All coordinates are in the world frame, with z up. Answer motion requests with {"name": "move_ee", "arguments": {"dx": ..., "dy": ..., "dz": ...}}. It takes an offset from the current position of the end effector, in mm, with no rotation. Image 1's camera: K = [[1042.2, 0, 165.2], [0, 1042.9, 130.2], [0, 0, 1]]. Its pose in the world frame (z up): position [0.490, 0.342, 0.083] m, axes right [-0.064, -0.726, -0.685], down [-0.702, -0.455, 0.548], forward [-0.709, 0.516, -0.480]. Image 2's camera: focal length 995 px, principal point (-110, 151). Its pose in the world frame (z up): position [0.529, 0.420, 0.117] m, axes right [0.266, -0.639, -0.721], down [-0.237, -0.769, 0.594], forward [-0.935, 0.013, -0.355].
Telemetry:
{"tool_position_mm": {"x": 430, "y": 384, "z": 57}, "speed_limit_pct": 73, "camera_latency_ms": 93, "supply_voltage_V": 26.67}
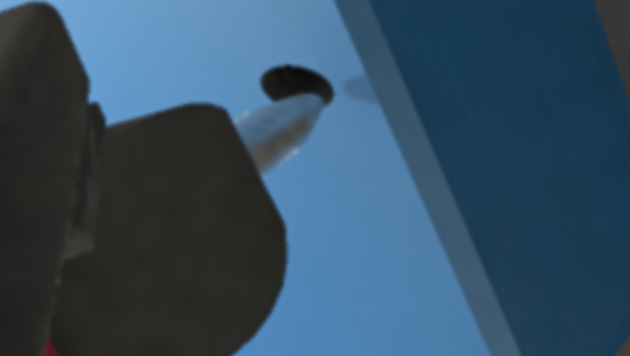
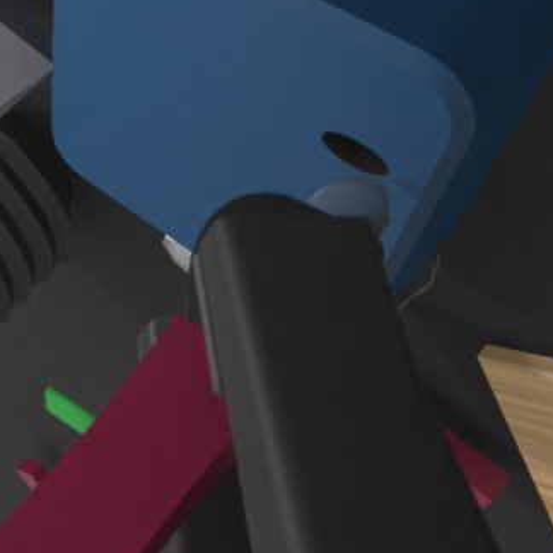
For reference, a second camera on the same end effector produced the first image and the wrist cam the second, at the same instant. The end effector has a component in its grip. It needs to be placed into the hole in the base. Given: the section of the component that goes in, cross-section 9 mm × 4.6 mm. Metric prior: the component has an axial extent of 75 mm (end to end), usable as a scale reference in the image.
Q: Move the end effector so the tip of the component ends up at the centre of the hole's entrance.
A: {"name": "move_ee", "arguments": {"dx": -2, "dy": 3, "dz": -3}}
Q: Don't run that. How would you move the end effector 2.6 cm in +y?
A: {"name": "move_ee", "arguments": {"dx": 0, "dy": 26, "dz": 0}}
